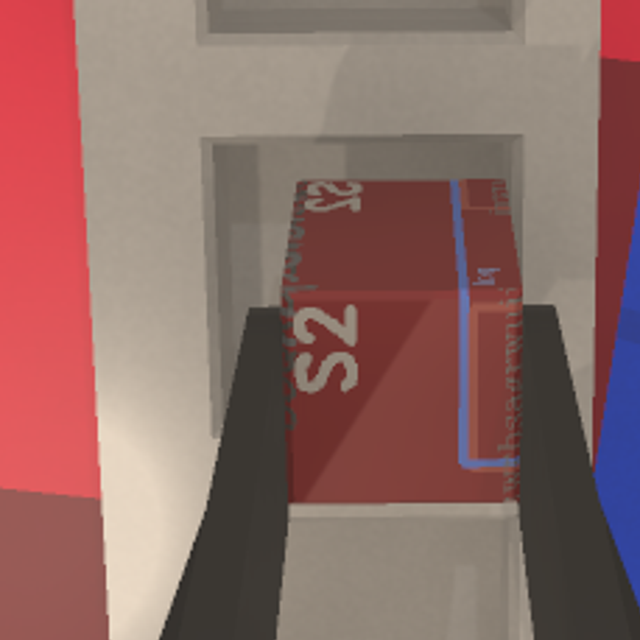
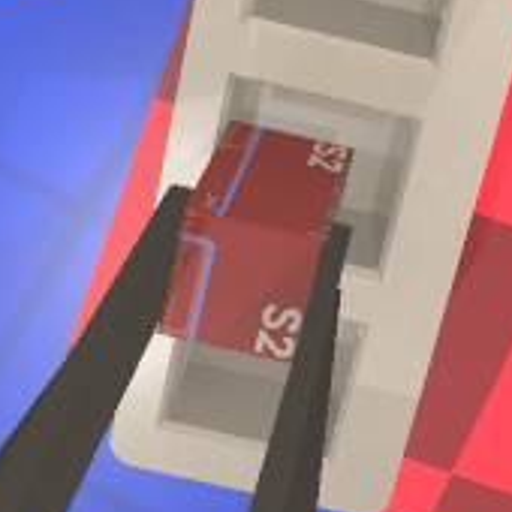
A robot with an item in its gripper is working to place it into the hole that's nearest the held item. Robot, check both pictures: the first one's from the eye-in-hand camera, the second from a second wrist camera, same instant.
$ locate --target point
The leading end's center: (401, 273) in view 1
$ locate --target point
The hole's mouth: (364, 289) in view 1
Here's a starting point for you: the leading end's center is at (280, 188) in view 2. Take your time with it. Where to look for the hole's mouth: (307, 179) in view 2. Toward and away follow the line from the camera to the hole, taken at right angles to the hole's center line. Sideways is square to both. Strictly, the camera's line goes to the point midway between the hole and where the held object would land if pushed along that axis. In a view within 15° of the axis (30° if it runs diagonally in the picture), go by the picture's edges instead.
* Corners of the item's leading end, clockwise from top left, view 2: (235, 122), (350, 149), (325, 252), (211, 226)
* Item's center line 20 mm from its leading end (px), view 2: (246, 275)
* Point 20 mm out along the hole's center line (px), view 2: (273, 278)
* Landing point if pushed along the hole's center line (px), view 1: (401, 270)
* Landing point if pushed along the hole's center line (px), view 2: (282, 184)
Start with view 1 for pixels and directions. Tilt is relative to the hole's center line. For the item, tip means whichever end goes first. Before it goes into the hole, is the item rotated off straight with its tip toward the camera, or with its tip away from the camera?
It's rotated with its tip toward the camera.
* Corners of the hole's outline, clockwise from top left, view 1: (211, 147), (512, 144), (510, 425), (221, 428)
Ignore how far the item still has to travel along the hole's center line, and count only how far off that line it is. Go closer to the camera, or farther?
Farther.
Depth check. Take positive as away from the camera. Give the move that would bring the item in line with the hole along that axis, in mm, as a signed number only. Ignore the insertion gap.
+1.7
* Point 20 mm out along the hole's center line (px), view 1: (359, 376)
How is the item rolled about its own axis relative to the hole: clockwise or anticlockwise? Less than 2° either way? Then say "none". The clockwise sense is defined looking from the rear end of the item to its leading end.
none
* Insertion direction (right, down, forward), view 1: [-0.02, -0.26, 0.96]
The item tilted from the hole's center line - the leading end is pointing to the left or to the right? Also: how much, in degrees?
0°
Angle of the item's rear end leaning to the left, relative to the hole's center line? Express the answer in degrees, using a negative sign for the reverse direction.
0
